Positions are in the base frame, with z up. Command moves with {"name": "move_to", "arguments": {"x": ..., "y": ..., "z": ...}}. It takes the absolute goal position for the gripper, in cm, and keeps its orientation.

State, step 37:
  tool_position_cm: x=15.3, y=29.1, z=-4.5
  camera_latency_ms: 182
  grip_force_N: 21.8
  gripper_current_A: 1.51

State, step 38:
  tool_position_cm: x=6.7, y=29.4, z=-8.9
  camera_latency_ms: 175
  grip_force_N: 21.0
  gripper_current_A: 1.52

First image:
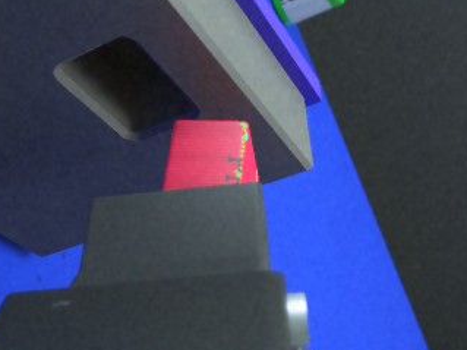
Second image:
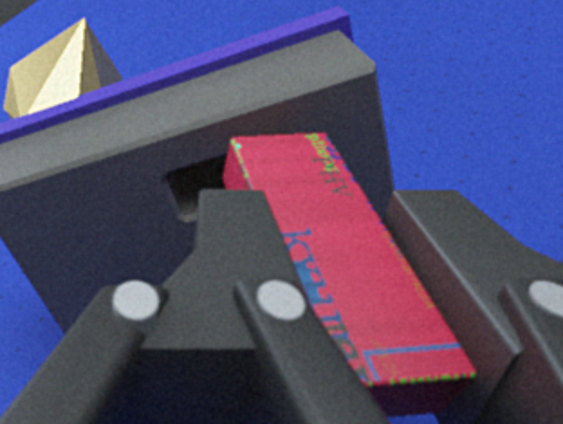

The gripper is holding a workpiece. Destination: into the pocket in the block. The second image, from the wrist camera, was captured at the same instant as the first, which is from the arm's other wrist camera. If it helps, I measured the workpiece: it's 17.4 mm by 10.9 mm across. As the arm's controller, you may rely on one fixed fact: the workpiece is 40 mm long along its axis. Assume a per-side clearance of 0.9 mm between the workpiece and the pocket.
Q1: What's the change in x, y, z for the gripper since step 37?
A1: x=-8.6, y=0.3, z=-4.4
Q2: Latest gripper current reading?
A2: 1.52 A
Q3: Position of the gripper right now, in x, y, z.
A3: x=6.7, y=29.4, z=-8.9
